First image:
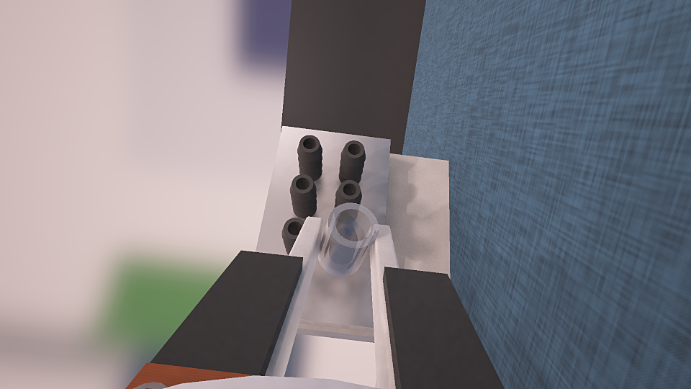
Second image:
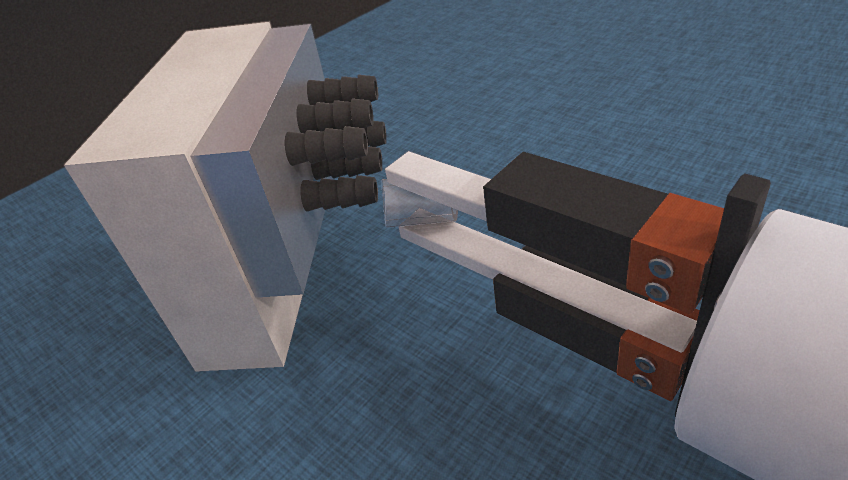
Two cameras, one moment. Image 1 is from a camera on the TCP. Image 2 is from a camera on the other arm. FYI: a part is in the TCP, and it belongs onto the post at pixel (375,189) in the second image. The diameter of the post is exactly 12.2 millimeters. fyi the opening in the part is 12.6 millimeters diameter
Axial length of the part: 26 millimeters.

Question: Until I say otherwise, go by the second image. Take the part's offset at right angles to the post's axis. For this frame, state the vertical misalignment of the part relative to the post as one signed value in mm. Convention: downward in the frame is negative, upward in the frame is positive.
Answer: -5 mm
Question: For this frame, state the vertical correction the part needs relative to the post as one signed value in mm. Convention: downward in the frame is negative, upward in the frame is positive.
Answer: +5 mm
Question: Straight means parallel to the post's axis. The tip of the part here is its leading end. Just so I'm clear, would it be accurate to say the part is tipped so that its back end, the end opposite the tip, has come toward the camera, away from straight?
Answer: No
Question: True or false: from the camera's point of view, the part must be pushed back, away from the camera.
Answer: True
